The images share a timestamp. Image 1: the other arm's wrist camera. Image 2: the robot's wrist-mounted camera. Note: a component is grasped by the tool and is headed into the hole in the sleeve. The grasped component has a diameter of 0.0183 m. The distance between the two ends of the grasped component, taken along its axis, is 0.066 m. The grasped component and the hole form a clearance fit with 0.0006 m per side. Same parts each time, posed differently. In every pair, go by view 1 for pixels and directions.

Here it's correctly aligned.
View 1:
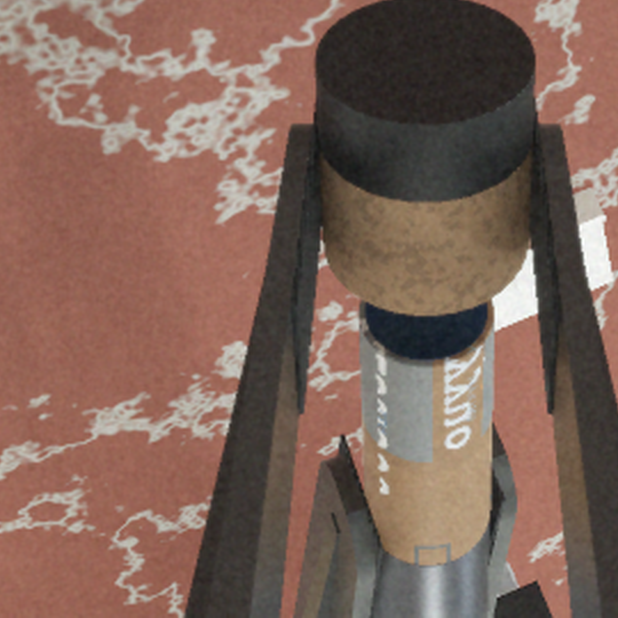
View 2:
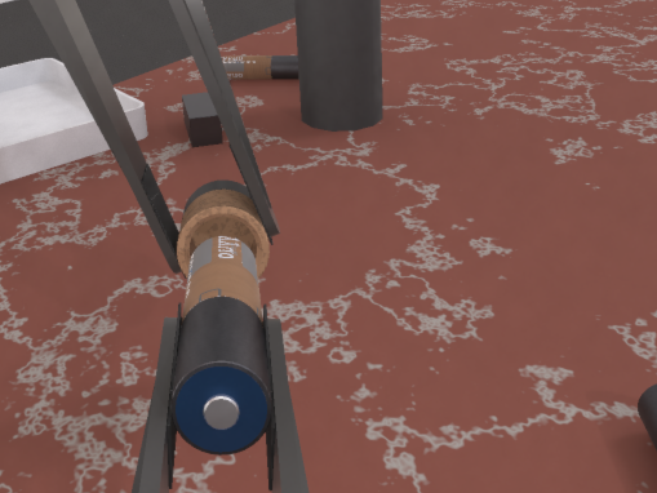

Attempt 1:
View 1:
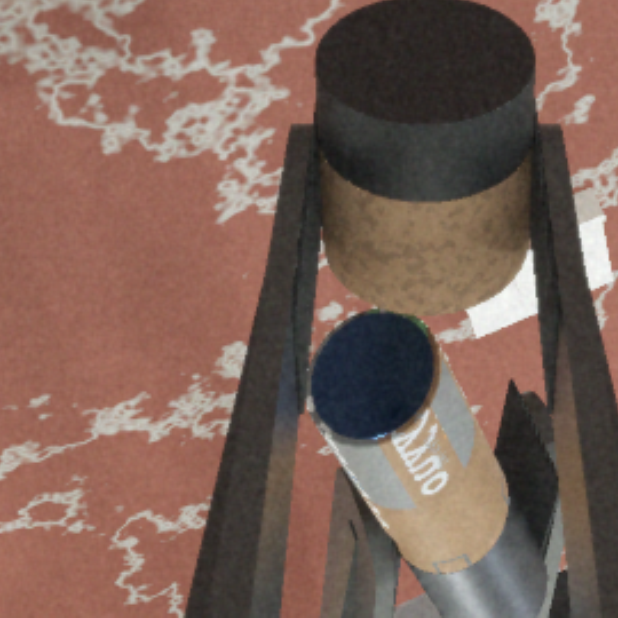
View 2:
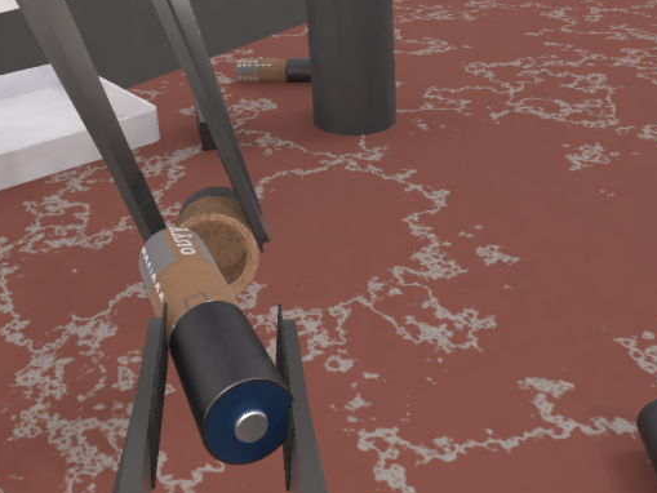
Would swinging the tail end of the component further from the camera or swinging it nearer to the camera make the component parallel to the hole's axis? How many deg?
nearer, 13°
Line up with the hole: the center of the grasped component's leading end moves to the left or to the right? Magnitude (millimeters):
right, 7 mm

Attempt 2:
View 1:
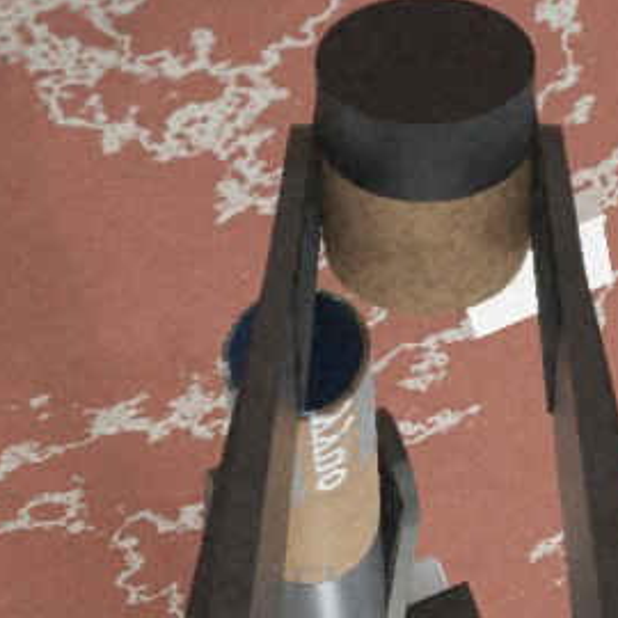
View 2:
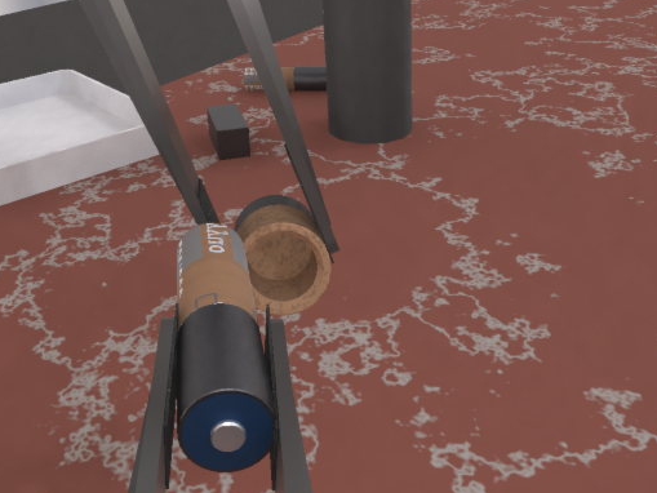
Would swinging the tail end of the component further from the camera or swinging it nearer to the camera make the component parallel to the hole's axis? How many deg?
nearer, 10°
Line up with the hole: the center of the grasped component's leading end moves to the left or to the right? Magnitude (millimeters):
right, 17 mm

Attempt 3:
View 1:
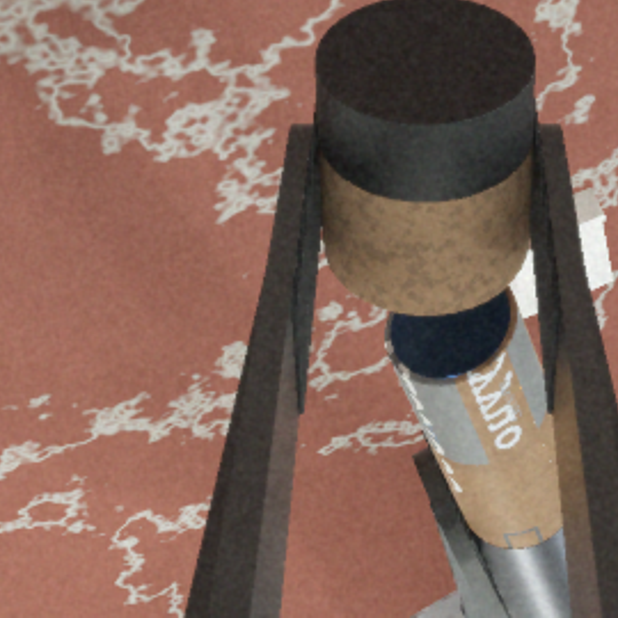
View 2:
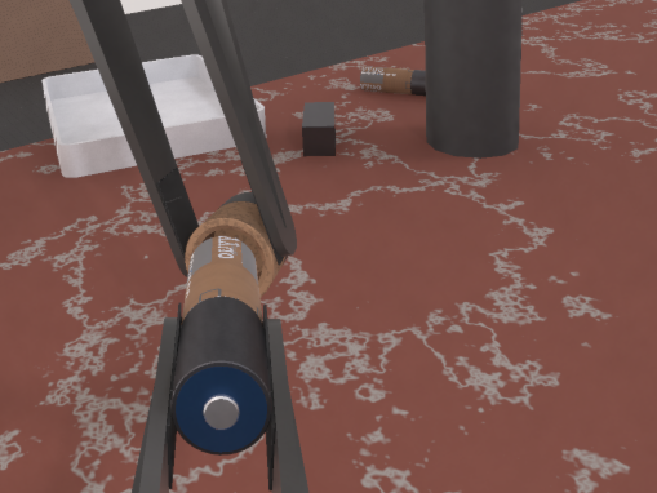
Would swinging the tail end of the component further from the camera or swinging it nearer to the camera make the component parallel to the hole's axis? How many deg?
nearer, 7°
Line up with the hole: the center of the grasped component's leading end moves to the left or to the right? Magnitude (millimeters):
left, 3 mm

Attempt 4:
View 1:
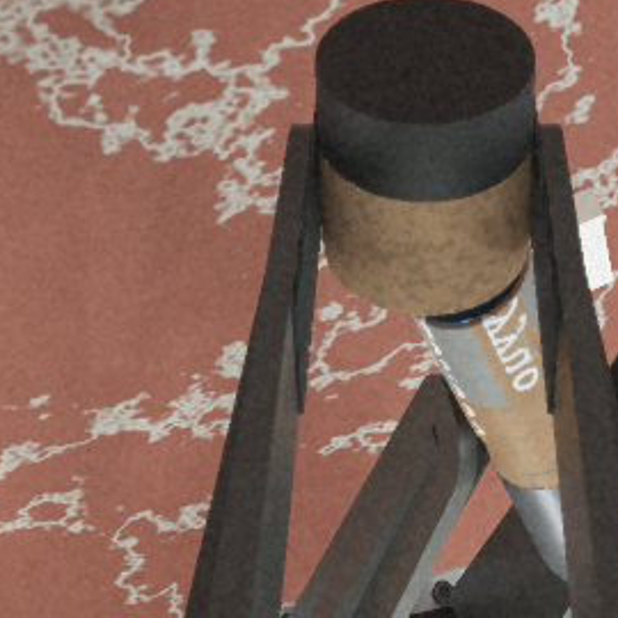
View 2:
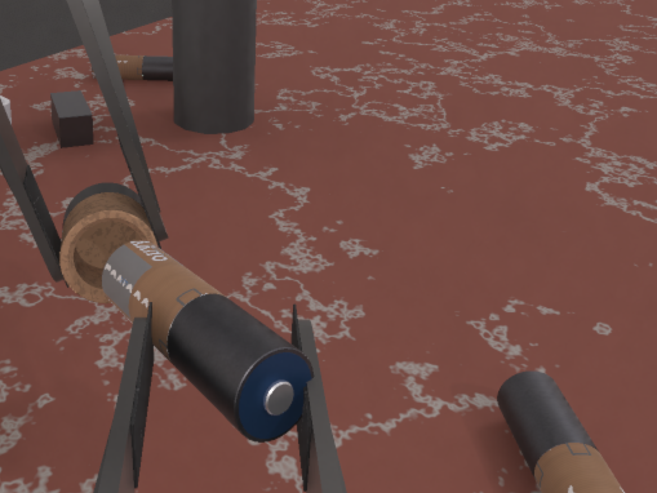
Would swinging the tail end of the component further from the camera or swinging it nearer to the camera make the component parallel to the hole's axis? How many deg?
nearer, 7°
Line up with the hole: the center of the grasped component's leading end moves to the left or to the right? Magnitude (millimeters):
left, 5 mm
